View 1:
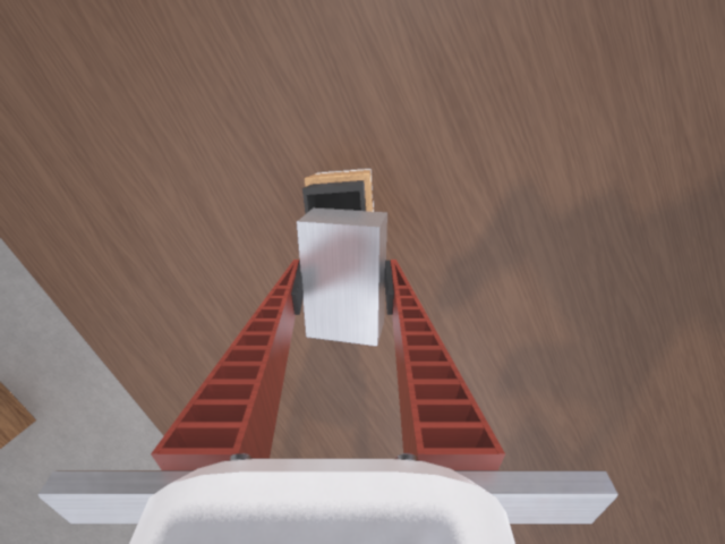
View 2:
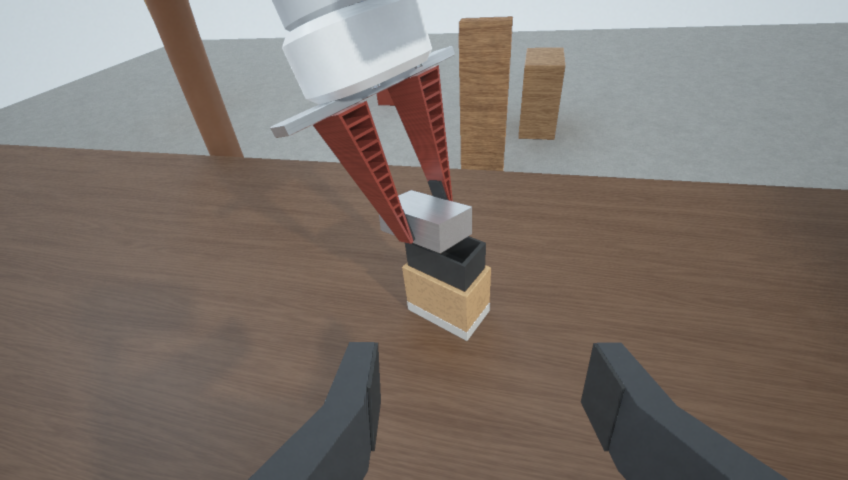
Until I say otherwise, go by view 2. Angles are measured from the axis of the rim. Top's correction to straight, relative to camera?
13° toward the camera.

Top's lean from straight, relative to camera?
13° away from the camera.

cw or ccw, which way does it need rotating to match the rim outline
ccw

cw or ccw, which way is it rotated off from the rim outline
cw

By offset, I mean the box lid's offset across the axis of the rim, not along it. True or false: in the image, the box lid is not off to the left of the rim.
False

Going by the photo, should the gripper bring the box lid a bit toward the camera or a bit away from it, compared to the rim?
A bit toward the camera, 3.0 mm.
